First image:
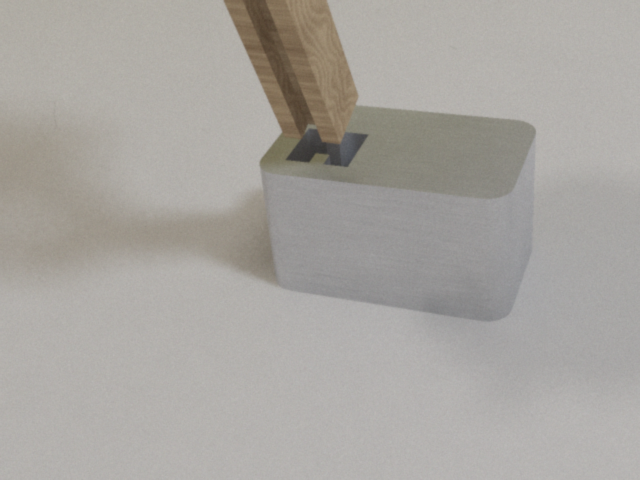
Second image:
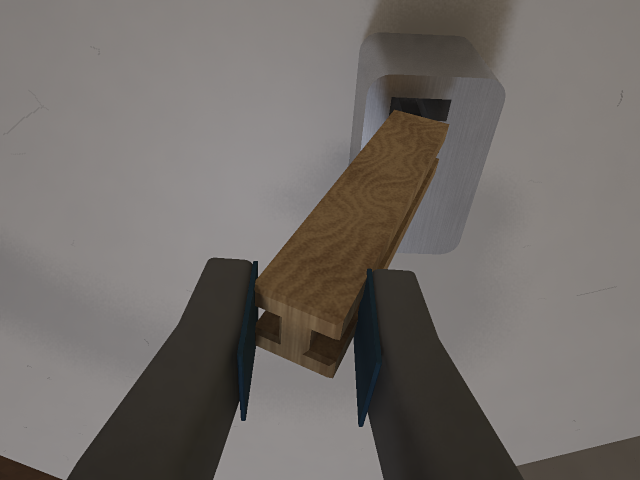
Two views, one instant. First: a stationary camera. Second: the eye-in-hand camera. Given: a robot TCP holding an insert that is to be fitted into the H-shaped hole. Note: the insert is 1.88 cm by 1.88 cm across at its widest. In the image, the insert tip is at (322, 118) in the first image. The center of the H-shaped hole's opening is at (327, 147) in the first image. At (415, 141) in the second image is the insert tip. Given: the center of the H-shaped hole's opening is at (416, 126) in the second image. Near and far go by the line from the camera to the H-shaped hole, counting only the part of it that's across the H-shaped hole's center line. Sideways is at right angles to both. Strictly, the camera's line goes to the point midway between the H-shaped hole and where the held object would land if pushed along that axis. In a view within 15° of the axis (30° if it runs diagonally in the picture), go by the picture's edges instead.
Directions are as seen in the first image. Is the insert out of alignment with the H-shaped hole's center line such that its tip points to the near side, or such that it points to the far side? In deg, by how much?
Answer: 21.6° to the far side
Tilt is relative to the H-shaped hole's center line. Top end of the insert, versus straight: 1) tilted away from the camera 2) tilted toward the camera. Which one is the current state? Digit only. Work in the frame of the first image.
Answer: 2
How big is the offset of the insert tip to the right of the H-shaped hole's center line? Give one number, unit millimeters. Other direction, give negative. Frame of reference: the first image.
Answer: -0.7
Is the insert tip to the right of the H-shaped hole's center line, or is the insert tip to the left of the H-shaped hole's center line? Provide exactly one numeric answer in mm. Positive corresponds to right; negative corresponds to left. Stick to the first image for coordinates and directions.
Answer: -0.7
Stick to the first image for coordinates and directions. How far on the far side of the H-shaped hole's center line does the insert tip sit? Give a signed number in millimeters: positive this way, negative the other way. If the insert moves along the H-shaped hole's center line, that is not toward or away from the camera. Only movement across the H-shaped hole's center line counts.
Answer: -1.7
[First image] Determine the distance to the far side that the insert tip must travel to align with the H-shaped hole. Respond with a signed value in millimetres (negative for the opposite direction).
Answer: +1.7
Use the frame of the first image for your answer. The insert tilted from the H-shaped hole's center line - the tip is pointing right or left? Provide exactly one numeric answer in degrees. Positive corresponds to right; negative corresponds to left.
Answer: +10.3
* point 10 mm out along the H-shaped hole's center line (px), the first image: (324, 119)
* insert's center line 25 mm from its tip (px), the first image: (301, 65)
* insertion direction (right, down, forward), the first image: [0.09, 0.82, 0.56]
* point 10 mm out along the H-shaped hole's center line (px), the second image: (420, 139)
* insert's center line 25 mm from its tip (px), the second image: (394, 174)
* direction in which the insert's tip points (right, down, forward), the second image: [0.41, -0.57, 0.71]
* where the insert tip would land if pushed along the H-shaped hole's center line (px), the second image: (411, 125)
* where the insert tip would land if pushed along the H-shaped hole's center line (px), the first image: (325, 149)
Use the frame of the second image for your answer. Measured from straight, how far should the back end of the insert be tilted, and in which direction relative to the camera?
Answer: 11.9°, away from the camera
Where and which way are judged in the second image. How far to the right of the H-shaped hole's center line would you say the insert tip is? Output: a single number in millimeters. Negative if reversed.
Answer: -1.6
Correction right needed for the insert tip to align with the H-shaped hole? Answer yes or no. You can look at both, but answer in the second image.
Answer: yes
